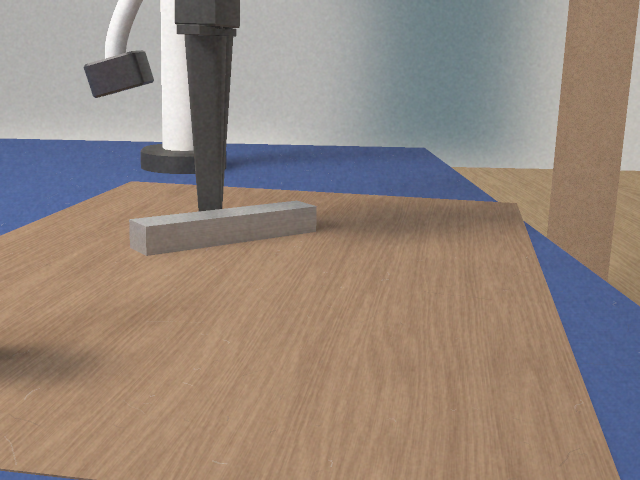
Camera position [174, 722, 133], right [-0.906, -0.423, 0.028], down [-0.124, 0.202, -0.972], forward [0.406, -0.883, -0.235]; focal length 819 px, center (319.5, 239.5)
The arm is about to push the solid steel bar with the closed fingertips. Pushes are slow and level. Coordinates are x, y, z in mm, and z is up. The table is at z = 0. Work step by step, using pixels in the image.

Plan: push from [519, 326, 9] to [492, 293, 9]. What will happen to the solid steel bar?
Center of mass: [227, 225]
Path: [85, 237] to [152, 232]
The line of the push goes through the center of mass.
That leaves almost no lever to turn it.
Answer: It slides along with almost no turn.
